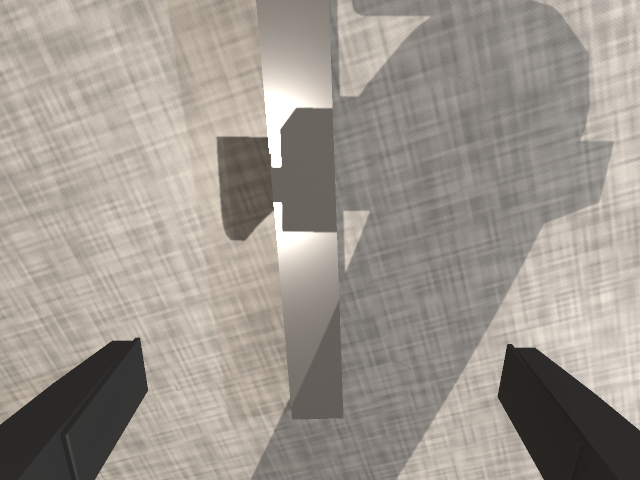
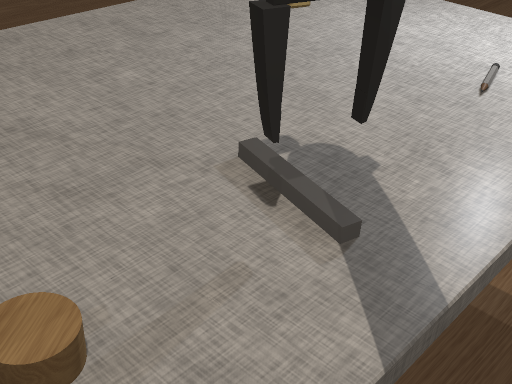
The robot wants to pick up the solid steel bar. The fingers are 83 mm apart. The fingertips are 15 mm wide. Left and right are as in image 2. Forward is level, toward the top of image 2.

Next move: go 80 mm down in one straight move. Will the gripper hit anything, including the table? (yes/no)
yes
